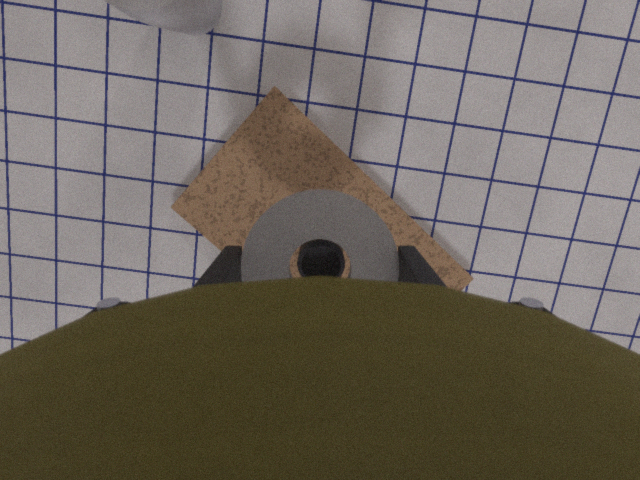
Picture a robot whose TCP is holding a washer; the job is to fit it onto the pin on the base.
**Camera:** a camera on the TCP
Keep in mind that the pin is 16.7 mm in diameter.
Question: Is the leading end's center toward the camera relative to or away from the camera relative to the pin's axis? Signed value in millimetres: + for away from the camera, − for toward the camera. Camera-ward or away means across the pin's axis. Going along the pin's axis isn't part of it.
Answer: -1.2
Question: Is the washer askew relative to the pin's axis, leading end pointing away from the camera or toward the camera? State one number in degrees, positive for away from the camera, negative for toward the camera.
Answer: 0
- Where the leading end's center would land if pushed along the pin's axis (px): (319, 261)
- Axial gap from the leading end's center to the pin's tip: 4.4 mm
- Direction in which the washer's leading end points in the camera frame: [0.00, -0.21, 0.98]
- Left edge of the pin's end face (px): (301, 264)
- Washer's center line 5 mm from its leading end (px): (319, 269)
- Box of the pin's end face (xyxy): [301, 245, 340, 283]
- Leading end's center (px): (319, 265)
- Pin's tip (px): (321, 264)
